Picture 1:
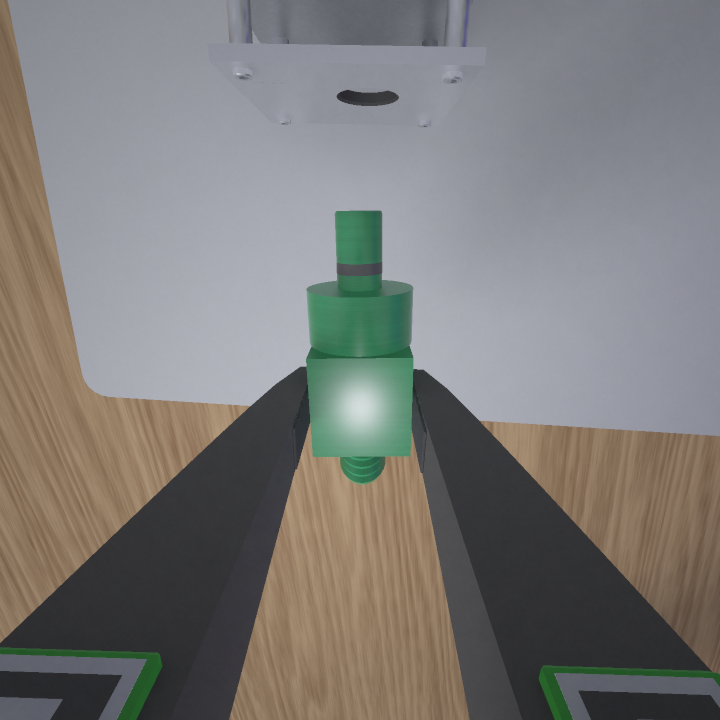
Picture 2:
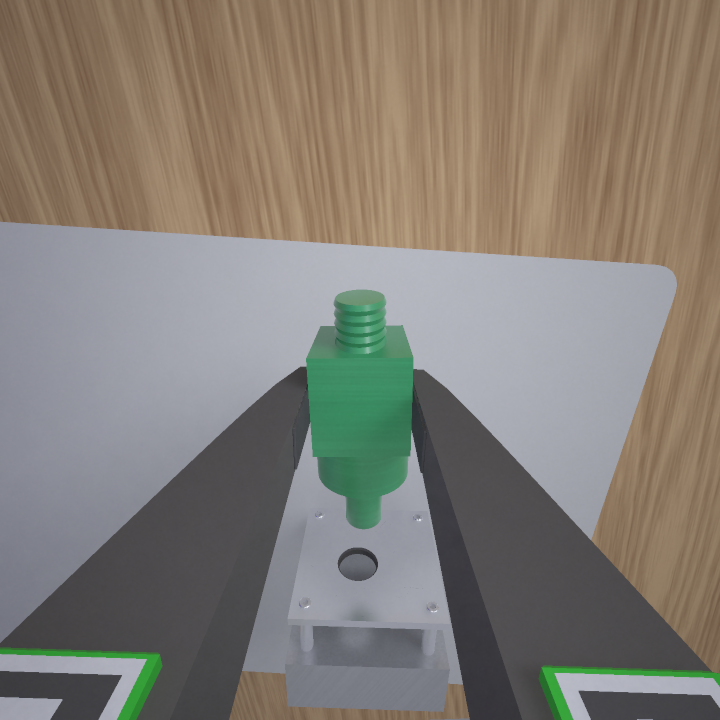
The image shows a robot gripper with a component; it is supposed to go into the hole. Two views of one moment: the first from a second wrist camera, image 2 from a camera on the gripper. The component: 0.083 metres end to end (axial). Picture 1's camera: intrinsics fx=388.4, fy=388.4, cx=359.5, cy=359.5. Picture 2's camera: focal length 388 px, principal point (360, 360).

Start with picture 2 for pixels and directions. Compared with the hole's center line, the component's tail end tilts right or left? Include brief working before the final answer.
Tip at (363, 516)
50 mm back along its center line: (361, 396)
If it were straight, that would be at (367, 396)
The difference has a component of 5.6 px left
At about 3.0 px/mm, that's 5.6 / 3.0 = 1.9 mm
Its tail end leans asin(1.9 / 50) = 2° that way, so its tip points right
Answer: Left

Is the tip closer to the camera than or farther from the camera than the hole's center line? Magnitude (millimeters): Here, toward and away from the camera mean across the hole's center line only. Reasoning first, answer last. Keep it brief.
Picture 2: tip at (363, 516), hole at (357, 563)
Picture 1: tip at (358, 210), hole at (367, 97)
Let g be the gap along the axis, d the offset away from picture 2's camera, and s the offset to the right in picture 2
s ≈ 1.9 mm
In picture 2 it looks 15.7 mm out along the axis: 0.67 g + 0.74 d - 0.01 s = 15.7
In picture 1 it looks 26.5 mm out along the axis: 0.97 g + 0.24 d = 26.5
Solving: g = 28.4 mm, d = -4.5 mm
Answer: Closer, 4.5 mm
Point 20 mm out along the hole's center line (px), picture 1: (365, 179)
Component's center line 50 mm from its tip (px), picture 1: (361, 374)
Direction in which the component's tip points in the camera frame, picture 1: [-0.02, -0.94, -0.35]
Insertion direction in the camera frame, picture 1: [0.02, -0.94, -0.34]
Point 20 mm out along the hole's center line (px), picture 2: (358, 525)
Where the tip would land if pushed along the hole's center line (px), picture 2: (362, 573)
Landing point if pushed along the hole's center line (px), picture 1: (360, 92)
